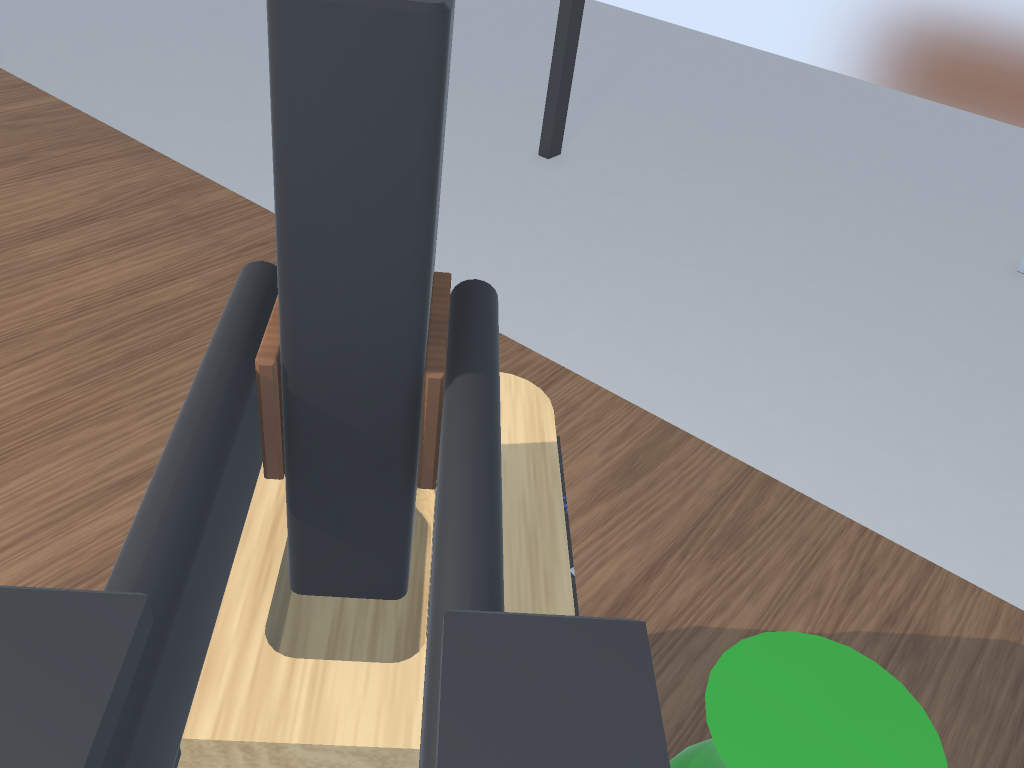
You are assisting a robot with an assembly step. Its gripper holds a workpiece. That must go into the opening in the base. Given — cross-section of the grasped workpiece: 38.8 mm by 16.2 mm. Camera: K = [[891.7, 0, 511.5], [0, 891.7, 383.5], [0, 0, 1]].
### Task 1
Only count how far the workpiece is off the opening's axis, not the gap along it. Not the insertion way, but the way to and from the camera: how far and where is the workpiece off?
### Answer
1.4 mm too far from the camera
